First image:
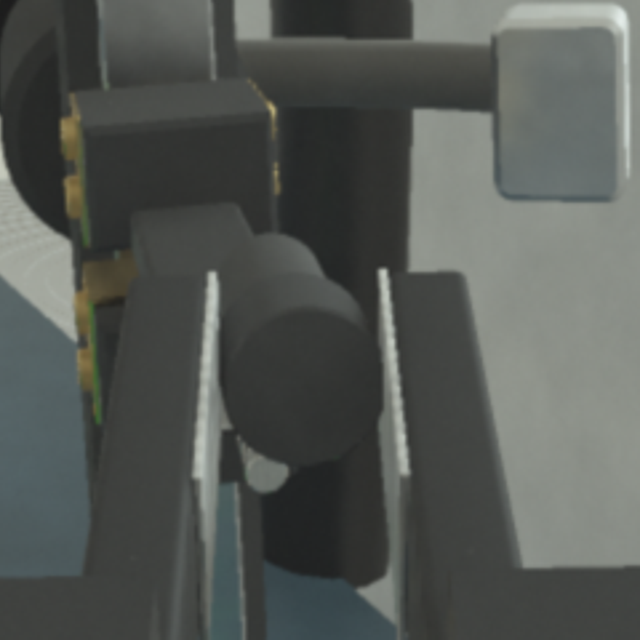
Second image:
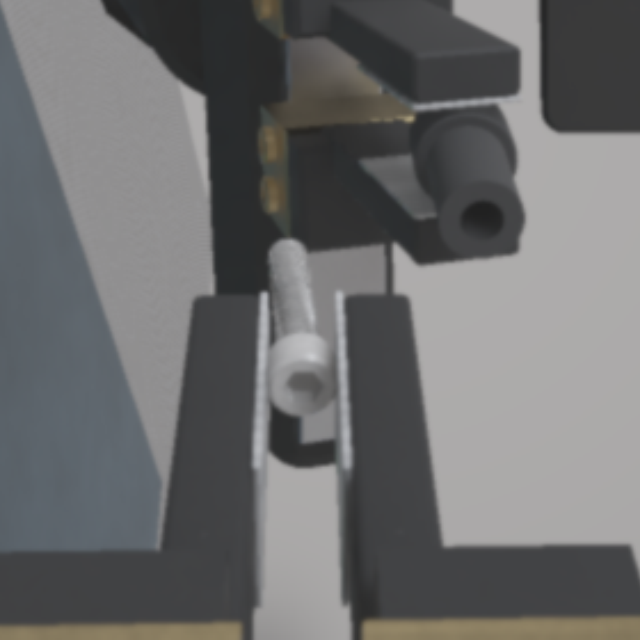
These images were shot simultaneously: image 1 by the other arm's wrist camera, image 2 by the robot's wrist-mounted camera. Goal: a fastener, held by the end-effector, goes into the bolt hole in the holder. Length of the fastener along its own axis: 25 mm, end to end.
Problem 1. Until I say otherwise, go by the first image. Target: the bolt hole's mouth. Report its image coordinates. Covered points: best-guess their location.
[268, 285]
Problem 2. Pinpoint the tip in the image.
[266, 473]
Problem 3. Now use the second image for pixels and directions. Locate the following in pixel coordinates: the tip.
[287, 255]
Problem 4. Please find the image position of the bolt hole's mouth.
[482, 220]
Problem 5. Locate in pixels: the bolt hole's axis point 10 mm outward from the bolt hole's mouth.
[494, 264]
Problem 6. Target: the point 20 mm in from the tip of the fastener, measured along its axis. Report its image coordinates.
[299, 359]
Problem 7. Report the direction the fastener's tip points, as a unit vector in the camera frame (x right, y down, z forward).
[-0.10, -0.35, 0.93]
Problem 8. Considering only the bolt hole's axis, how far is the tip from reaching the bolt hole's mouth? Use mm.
7 mm
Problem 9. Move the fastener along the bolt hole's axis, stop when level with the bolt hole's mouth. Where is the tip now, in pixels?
[288, 224]
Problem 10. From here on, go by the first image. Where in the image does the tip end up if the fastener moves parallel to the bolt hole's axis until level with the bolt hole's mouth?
[275, 508]
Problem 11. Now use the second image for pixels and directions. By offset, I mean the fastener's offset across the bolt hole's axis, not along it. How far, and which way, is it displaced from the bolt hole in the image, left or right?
21 mm left
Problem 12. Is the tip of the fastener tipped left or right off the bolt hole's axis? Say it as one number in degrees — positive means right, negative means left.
-4
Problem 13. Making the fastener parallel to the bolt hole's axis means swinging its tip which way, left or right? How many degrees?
right, 4°
